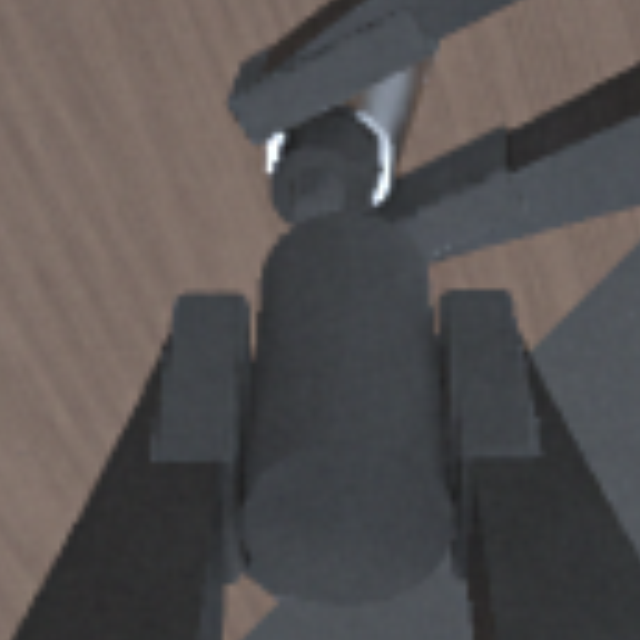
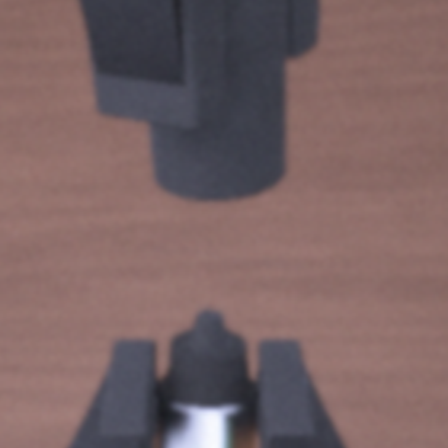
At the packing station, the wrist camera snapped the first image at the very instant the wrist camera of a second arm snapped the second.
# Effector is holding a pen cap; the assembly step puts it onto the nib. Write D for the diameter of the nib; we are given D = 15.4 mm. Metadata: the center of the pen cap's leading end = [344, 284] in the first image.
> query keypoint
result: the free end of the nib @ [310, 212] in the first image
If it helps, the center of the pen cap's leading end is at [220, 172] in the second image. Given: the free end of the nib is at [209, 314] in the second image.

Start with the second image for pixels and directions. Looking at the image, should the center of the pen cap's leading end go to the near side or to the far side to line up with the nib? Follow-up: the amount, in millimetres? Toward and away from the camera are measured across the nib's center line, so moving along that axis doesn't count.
11.8 mm to the far side
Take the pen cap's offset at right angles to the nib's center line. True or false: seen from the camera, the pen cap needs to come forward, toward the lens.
False
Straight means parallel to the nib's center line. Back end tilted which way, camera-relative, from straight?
Toward the camera.
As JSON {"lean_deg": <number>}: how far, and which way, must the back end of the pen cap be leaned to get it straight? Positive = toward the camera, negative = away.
{"lean_deg": -9}
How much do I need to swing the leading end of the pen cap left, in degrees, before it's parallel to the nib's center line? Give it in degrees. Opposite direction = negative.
5
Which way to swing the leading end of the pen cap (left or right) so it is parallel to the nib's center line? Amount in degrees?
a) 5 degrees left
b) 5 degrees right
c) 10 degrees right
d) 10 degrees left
a
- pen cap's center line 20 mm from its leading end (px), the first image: [346, 383]
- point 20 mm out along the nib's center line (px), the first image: [278, 289]
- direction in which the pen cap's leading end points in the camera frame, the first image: [-0.02, -0.54, 0.84]
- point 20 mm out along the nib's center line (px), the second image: [213, 202]
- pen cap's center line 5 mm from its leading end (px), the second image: [218, 140]
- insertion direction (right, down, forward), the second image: [-0.03, 0.88, 0.47]
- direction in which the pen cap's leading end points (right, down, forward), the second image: [0.06, 0.79, 0.61]
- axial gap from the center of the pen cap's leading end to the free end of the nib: 28.3 mm
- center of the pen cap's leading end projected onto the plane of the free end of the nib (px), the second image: [214, 344]
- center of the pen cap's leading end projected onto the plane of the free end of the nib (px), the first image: [382, 173]
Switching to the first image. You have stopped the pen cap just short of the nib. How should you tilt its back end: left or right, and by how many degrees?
Left, 10°
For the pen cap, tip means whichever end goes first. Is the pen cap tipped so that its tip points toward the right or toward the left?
Its tip points toward the left.
